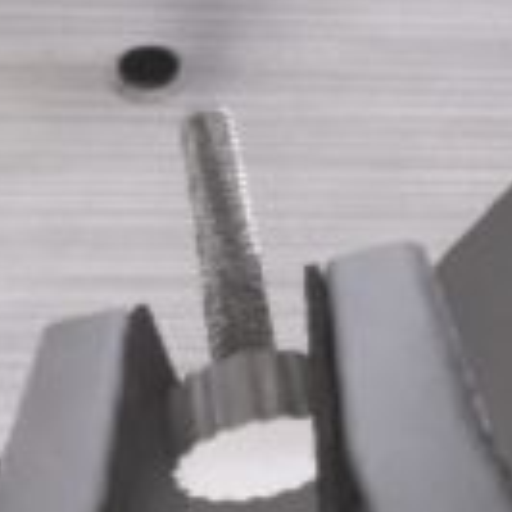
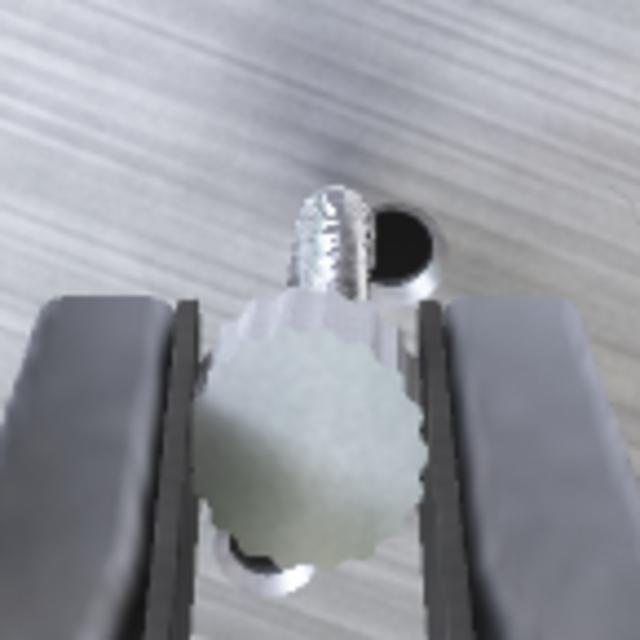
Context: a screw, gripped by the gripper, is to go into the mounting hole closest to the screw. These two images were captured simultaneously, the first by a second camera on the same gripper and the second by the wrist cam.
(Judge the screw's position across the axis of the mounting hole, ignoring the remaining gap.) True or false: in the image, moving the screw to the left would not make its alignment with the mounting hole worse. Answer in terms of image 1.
True

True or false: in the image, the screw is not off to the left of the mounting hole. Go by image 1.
True

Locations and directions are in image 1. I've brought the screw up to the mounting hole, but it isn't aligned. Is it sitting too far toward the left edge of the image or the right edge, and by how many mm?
The right edge, 5.8 mm

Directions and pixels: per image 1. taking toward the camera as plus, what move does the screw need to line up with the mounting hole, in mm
+3.2 mm

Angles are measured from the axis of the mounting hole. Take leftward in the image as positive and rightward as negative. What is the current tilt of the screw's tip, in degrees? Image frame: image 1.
6°

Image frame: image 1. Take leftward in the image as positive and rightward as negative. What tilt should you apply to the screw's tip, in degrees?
-6°

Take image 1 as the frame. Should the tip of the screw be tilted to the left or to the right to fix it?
The tip should be tilted to the right.

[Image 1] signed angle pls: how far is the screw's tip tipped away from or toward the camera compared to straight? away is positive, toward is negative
-5°
